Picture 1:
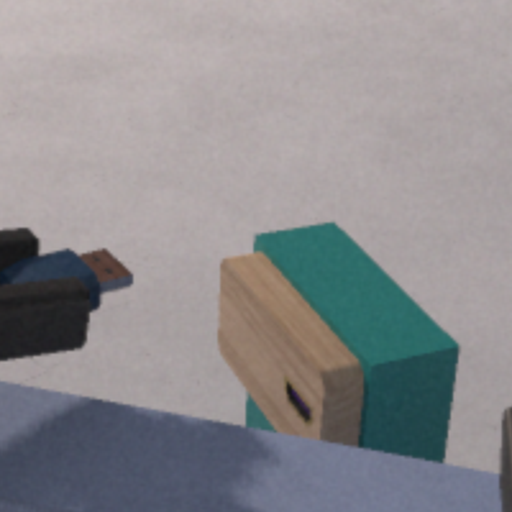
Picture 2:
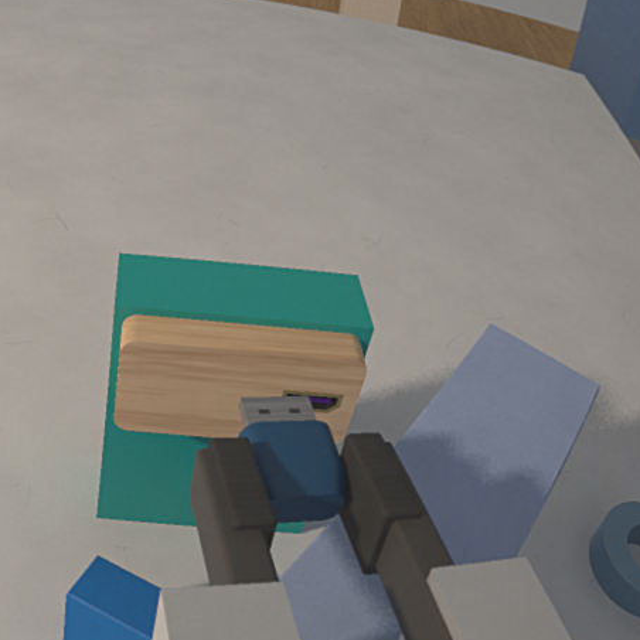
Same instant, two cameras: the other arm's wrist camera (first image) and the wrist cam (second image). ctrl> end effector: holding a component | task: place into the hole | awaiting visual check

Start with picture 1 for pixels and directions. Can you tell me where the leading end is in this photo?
[120, 269]
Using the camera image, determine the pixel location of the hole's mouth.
[298, 403]
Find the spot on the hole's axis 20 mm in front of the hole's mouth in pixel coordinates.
[222, 420]
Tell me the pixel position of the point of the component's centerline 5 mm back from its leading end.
[100, 274]
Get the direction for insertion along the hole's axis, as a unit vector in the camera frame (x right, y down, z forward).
[0.88, -0.15, 0.46]
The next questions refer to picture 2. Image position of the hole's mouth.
[311, 402]
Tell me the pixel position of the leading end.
[272, 404]
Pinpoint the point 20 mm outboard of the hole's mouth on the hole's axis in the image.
[319, 458]
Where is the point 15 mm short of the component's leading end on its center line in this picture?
[289, 460]
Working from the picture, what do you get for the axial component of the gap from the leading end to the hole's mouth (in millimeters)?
38.2
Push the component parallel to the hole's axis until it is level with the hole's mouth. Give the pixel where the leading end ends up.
[257, 290]
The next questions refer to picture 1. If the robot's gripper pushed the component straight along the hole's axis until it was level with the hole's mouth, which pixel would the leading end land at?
[270, 243]
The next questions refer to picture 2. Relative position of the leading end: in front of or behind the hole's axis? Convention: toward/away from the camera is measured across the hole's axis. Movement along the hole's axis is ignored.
in front
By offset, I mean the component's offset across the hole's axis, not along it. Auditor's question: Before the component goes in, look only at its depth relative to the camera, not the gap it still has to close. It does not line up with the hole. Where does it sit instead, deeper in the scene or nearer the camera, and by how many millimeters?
Nearer the camera, 38.7 mm
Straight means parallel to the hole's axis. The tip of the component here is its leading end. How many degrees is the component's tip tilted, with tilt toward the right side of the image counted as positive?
-7.8°
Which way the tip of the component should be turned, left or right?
It should be turned to the right.
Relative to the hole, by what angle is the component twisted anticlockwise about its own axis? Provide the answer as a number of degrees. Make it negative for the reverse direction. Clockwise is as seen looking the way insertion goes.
0.0
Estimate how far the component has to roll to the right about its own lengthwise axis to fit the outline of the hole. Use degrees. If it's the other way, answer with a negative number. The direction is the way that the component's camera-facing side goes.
0.0
